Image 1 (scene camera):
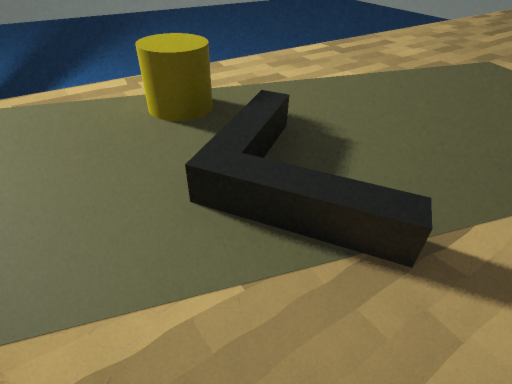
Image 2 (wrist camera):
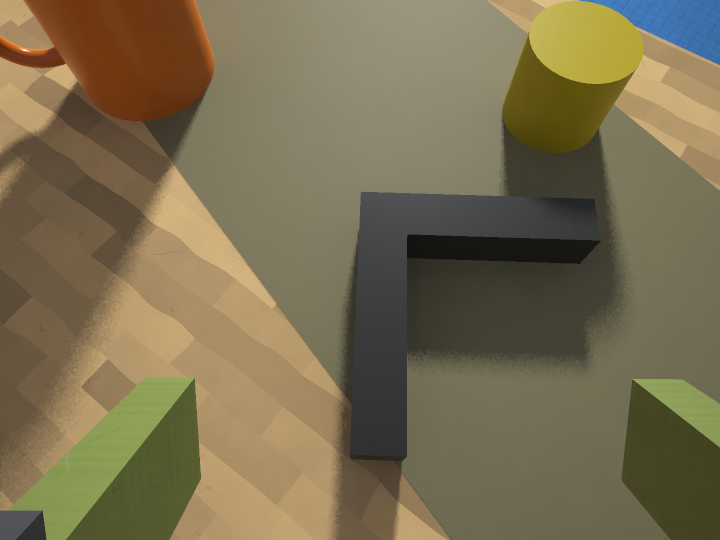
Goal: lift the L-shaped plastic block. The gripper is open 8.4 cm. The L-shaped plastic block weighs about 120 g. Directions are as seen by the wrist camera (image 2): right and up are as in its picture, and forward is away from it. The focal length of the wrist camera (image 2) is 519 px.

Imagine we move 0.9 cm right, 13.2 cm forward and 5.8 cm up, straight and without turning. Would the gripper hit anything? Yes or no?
No

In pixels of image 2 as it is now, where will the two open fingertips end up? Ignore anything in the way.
(308, 209) and (493, 209)

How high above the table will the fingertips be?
4.2 cm

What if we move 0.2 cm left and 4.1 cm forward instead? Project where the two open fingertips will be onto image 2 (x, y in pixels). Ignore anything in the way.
(239, 381) and (541, 382)

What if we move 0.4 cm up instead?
(200, 404) and (622, 406)

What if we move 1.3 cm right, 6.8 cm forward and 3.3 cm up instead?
(304, 263) and (558, 264)

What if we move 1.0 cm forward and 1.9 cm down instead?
(214, 498) and (598, 500)

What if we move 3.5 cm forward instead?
(240, 386) and (556, 387)

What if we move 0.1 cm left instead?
(196, 425) and (618, 426)
